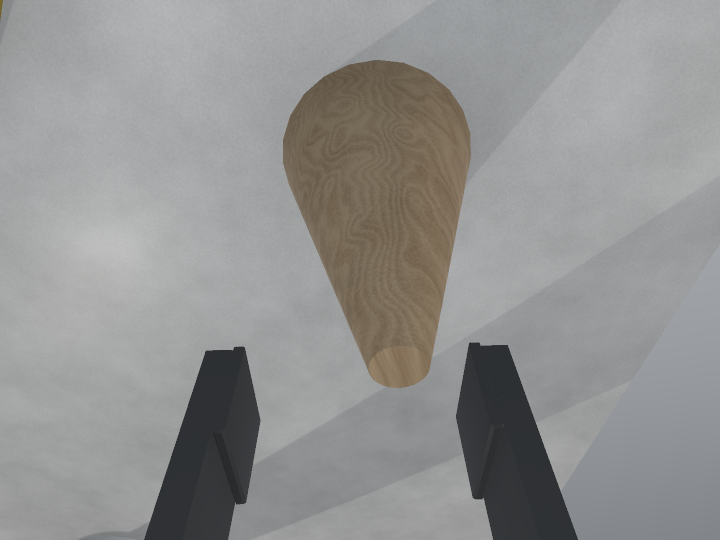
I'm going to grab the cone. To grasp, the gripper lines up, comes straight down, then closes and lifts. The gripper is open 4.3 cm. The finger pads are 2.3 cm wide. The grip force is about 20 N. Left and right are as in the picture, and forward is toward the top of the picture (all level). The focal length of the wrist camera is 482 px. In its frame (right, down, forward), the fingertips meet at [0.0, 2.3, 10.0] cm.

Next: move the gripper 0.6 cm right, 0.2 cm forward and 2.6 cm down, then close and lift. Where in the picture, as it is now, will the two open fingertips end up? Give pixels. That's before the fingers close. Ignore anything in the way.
[292, 297] and [465, 294]

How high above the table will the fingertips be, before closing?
7.9 cm

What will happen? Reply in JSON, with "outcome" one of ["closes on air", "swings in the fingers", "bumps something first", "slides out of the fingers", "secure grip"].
{"outcome": "secure grip"}
